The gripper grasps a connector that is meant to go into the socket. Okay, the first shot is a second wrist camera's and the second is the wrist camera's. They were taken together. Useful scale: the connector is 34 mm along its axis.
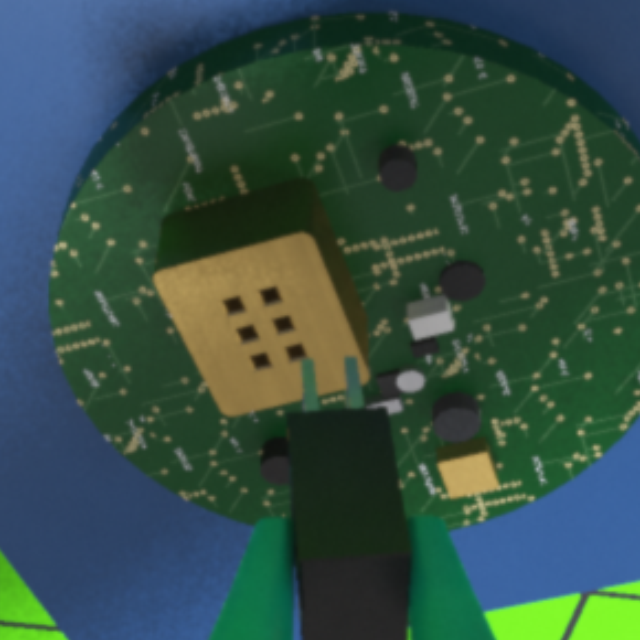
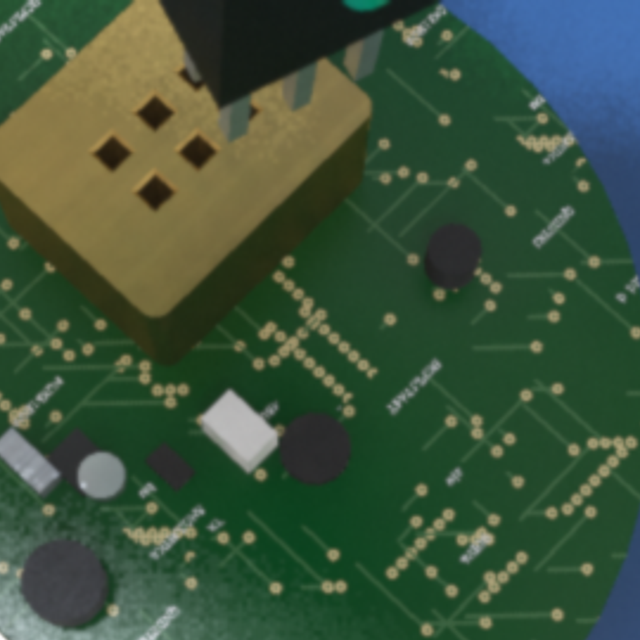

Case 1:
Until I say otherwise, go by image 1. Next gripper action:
Swing the connector's tail end 4.4 deg left, pivoting on its tip. Twist it 17.4 deg counterclockwise, as seen from its tail end. Shift the connector 8.4 mm left and 5.6 mm farther from the camera. Then guide it straight in.

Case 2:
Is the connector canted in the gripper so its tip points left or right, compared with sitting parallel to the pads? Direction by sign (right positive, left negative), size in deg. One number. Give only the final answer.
-4.5
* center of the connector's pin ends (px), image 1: [329, 395]
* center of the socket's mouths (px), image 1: [264, 330]
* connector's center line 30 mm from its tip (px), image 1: [352, 582]
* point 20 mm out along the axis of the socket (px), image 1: [259, 434]
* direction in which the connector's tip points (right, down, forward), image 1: [-0.07, -0.67, 0.74]
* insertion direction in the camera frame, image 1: [0.00, -0.70, 0.72]
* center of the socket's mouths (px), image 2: [176, 129]
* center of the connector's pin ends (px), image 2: [278, 68]
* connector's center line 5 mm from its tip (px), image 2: [283, 33]
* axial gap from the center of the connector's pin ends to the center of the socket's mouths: 18.7 mm
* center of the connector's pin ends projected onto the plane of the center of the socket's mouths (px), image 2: [279, 186]
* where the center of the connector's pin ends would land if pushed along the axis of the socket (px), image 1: [329, 298]

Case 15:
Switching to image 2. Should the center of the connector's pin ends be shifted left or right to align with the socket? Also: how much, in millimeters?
left, 8.3 mm

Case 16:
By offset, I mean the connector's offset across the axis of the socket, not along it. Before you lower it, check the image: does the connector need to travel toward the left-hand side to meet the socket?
Yes
